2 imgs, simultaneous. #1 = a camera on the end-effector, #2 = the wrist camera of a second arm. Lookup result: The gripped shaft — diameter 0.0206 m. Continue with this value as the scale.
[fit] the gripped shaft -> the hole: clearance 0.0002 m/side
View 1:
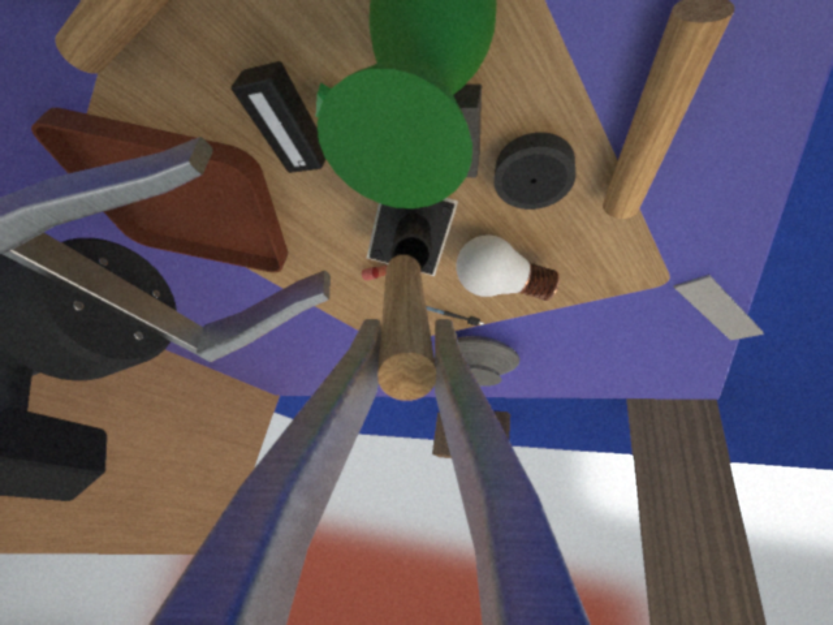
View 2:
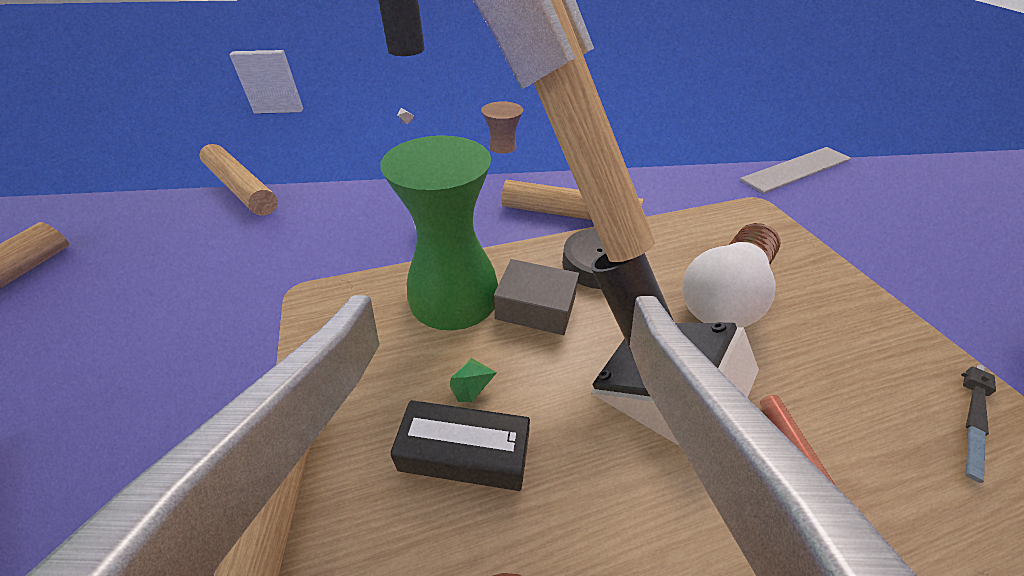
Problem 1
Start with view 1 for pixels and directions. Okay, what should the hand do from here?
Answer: Swing the gripped shaft's tail end 4° to the left, pivoting on its tip. Move the gripped shaft 3.8 mm to the right and 10.2 mm nearer to the camera. Then push it straight in.

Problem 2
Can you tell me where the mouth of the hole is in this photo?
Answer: (411, 254)

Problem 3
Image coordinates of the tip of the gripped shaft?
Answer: (403, 271)

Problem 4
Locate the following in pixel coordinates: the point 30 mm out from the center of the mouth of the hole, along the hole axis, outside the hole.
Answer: (409, 272)

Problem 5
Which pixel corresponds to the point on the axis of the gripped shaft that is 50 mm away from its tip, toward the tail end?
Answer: (404, 309)

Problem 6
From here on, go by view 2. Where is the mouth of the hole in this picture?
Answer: (615, 256)

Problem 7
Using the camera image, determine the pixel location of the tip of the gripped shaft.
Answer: (631, 250)

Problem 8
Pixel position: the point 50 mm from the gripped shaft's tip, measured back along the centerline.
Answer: (586, 140)

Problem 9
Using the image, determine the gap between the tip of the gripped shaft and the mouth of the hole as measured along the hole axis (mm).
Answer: 3.0 mm

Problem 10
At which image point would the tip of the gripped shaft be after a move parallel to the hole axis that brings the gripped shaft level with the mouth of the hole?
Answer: (634, 256)

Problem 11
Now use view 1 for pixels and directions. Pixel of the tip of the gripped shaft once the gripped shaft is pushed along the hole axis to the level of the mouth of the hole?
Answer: (403, 269)
